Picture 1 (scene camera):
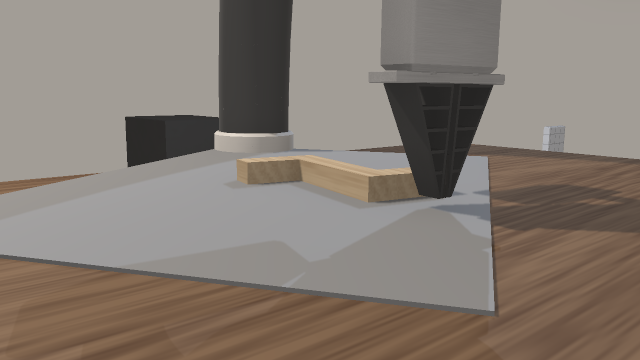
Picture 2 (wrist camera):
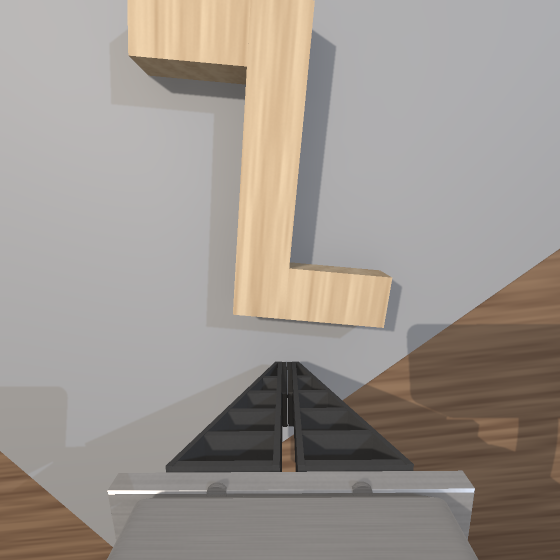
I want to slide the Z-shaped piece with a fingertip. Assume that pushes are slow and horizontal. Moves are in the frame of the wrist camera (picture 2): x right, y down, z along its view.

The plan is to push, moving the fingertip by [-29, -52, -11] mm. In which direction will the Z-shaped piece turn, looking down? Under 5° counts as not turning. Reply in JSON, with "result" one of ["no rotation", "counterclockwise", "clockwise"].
{"result": "clockwise"}

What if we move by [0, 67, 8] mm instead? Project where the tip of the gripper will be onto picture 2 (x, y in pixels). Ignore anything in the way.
[286, 508]

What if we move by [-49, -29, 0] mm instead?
[182, 312]

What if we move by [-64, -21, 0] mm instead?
[149, 330]

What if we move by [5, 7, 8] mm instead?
[295, 384]
